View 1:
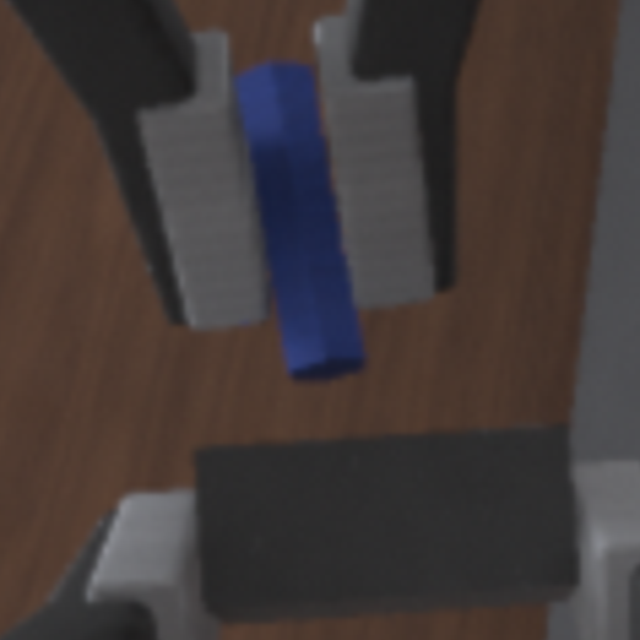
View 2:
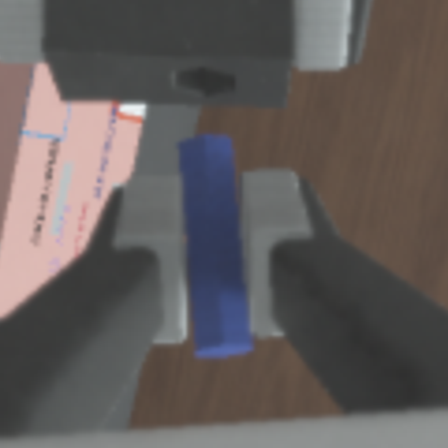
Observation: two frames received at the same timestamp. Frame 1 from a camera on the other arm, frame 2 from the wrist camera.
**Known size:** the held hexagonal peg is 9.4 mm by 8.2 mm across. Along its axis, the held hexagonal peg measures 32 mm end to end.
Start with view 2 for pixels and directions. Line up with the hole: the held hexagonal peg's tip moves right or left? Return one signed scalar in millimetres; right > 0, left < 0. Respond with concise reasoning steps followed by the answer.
Tip at (204, 145), hole at (202, 82)
Gap along the axis ≈ 9.6 mm
Pushed straight in, it lands at (206, 88)
Its miss has a component of 3.8 px right
Scale that way ≈ 6.43 px/mm
Offset = 3.8 / 6.43 = 0.6 mm
Answer: -0.6
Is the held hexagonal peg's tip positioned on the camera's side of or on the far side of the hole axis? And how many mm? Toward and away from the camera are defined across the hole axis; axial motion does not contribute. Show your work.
View 2: tip at (204, 145), hole at (202, 82)
View 1: tip at (328, 370), hole at (338, 455)
Let g be the gap along the axis, d the offset away from view 2's camera, and s the offset to the right in view 2
s ≈ 0.6 mm
In view 2 it looks 9.6 mm out along the axis: 0.91 g + 0.41 d = 9.6
In view 1 it looks 9.0 mm out along the axis: 0.98 g - 0.19 d - 0.02 s = 9.0
Solving: g = 9.6 mm, d = 2.1 mm
Answer: Far side, 2.1 mm
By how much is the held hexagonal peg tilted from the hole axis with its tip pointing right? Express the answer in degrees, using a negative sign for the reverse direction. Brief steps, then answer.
Tip at (204, 145)
30 mm back along its center line: (222, 336)
If it were straight, that would be at (199, 337)
The difference has a component of 23.6 px right
At about 6.85 px/mm, that's 23.6 / 6.85 = 3.4 mm
Its tail end leans asin(3.4 / 30) = 7° that way, so its tip points left
Answer: -7
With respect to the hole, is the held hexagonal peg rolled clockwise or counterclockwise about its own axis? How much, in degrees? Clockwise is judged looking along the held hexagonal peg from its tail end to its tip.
Can't tell exactly from this view: probably between 5° clockwise and 24° counterclockwise. I'd look again from closer, or from another side.
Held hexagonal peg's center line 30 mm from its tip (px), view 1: (278, 99)
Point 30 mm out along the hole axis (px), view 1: (319, 176)
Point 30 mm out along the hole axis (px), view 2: (197, 270)
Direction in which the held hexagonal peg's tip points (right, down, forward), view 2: [-0.11, -0.95, 0.28]
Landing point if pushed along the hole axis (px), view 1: (334, 459)
